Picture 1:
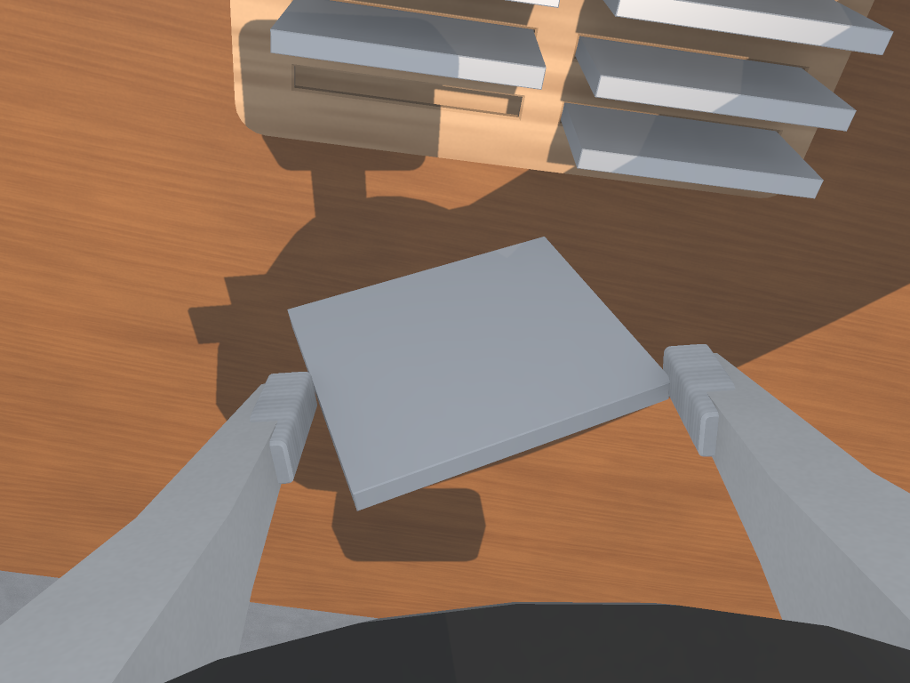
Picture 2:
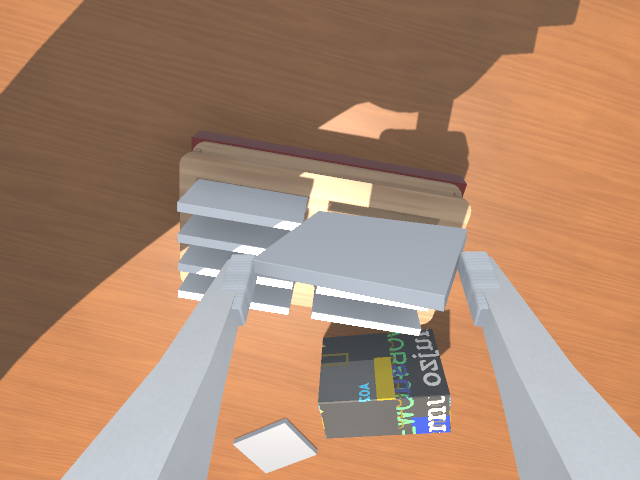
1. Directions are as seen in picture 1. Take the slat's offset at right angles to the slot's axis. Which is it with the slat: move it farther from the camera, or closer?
Move it closer to the camera, 19.8 mm.

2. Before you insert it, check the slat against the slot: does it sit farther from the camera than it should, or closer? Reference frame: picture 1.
Farther

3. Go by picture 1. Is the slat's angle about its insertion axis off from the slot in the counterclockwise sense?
Yes.

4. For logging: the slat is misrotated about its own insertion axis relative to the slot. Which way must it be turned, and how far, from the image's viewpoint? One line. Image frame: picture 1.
clockwise 12.1 degrees

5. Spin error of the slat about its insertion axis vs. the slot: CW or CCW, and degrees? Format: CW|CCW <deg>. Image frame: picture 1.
CCW 12.1

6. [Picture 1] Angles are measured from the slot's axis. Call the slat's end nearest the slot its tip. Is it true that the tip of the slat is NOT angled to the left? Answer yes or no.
no

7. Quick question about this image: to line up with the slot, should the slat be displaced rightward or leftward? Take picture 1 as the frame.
It should be displaced leftward.

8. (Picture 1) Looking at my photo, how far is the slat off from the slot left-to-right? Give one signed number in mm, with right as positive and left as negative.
+7.0 mm

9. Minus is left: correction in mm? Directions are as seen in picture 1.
-7.0 mm
